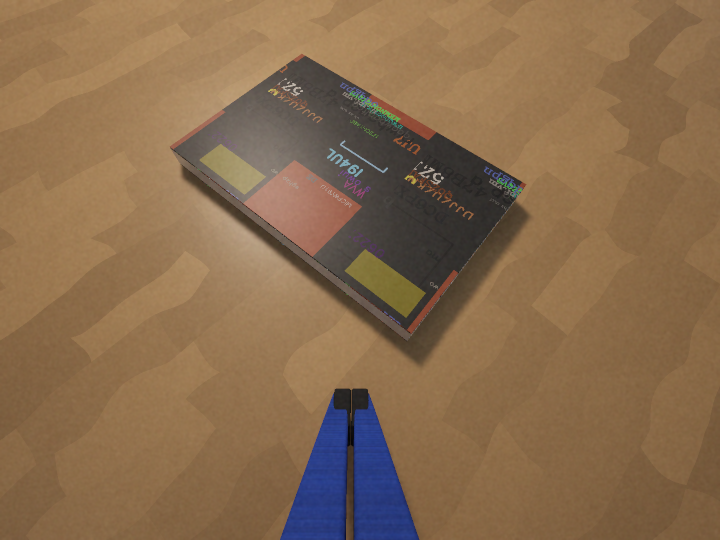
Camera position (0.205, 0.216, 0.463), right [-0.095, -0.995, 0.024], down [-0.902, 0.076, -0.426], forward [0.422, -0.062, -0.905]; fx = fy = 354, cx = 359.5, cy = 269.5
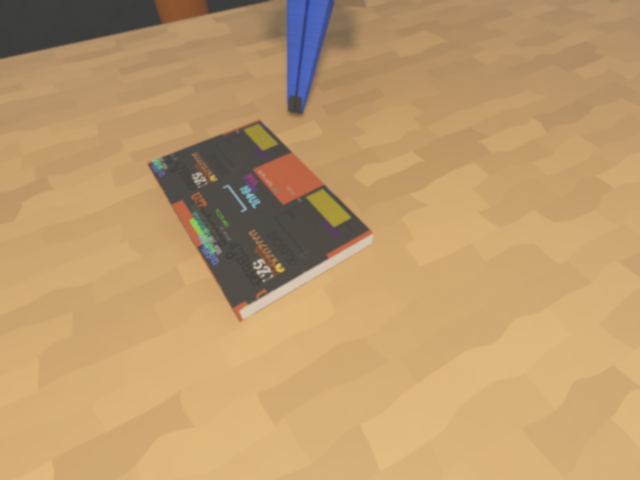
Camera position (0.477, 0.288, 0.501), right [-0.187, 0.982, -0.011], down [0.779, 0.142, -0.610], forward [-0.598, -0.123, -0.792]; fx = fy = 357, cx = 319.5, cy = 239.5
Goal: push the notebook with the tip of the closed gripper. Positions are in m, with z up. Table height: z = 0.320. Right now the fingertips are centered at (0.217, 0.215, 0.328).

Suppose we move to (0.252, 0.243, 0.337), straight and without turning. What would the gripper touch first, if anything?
Nothing
